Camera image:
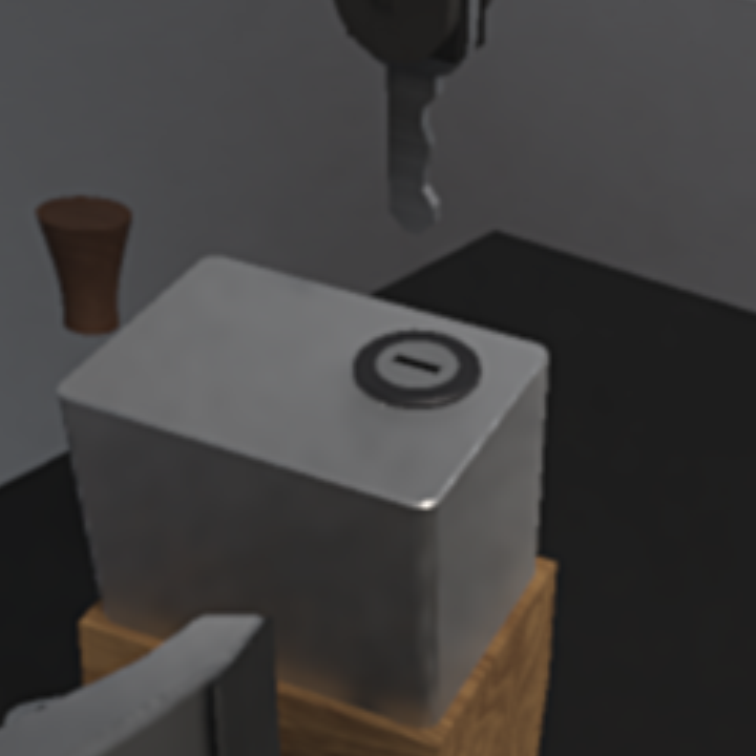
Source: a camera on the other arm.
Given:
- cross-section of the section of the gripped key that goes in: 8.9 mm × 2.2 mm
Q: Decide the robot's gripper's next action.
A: It's lined up and straight, so guide it straight in.

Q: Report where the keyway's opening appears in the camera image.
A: [417, 364]

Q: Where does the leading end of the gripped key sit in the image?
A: [415, 230]

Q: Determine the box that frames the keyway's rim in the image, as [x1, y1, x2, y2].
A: [391, 354, 442, 374]

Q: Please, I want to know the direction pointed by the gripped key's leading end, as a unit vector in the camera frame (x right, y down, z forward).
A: [-0.06, 0.70, 0.71]

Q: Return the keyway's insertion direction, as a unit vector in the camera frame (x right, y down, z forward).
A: [-0.05, 0.70, 0.71]

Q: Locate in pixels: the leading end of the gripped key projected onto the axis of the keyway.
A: [415, 230]

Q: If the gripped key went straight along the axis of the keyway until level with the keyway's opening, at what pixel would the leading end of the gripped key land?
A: [417, 364]
